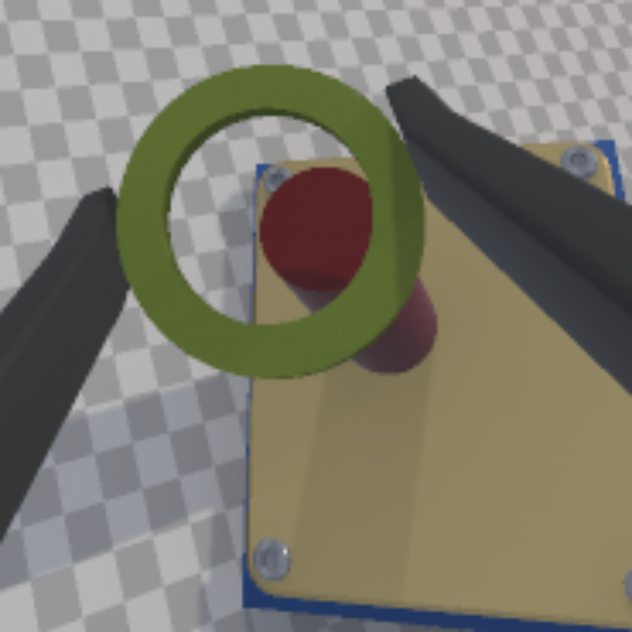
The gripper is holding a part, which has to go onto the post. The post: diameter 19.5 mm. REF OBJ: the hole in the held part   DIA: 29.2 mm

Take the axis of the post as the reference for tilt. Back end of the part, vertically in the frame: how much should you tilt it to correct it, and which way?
11°, up
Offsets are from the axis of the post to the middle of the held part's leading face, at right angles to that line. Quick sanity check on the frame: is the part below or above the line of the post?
Below
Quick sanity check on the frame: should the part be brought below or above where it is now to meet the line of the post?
Above
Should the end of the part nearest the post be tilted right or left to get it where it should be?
right
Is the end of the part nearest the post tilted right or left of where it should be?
left
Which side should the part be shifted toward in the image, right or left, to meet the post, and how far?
Right, 5 mm
